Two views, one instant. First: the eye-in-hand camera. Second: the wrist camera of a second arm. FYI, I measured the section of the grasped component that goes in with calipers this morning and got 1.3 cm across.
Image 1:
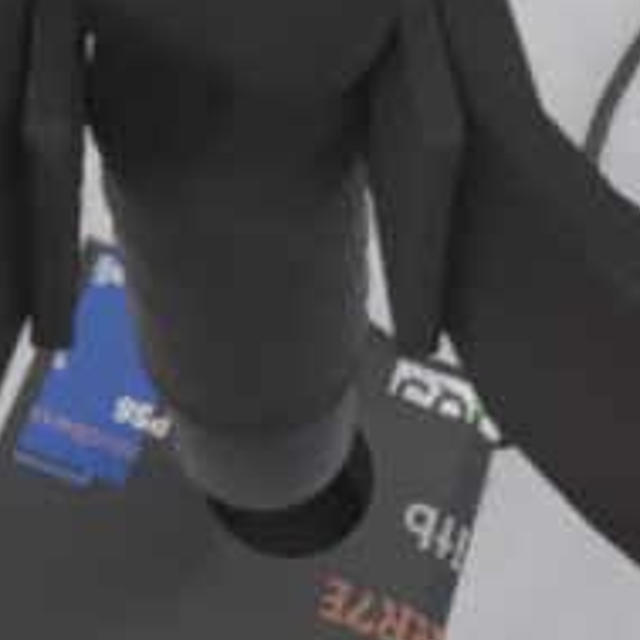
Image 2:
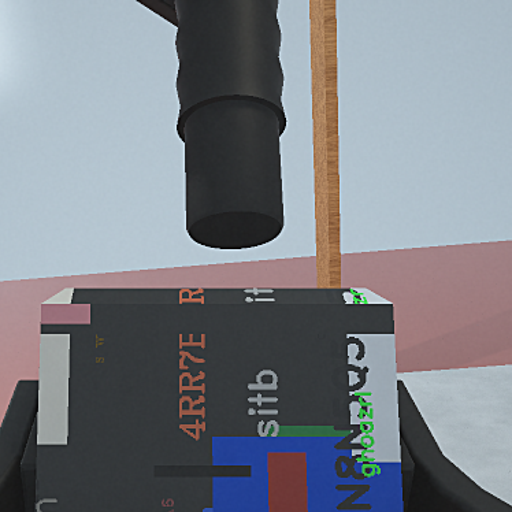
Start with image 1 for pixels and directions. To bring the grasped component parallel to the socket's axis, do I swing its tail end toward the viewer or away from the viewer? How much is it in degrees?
0°
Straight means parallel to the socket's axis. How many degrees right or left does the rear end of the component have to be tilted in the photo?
6° right.
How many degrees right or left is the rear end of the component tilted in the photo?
6° left.
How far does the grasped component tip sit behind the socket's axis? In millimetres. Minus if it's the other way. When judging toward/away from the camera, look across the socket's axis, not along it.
-1
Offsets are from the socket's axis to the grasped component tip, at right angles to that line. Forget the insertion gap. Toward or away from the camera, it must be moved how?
Away from the camera
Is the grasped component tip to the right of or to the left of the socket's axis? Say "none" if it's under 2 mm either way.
left
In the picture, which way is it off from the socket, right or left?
left
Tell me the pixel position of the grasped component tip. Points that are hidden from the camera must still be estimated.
[261, 422]
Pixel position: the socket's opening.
[287, 469]
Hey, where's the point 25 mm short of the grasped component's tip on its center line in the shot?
[244, 255]
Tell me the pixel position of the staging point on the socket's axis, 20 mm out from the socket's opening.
[307, 363]
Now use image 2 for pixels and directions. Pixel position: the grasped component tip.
[235, 231]
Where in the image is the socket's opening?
[250, 311]
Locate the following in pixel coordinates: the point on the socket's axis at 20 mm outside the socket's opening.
[247, 162]
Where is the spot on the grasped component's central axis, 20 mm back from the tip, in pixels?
[230, 99]
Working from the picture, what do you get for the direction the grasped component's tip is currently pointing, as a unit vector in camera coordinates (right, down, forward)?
[0.01, 0.97, -0.26]
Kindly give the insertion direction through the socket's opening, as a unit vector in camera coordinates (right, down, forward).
[0.00, 0.99, -0.16]
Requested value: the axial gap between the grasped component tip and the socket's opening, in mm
11
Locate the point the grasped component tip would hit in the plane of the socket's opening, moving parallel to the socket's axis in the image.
[236, 314]
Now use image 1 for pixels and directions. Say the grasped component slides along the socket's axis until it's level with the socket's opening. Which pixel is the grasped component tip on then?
[252, 478]
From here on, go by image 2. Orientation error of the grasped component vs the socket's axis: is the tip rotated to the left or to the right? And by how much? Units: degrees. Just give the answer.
1° right
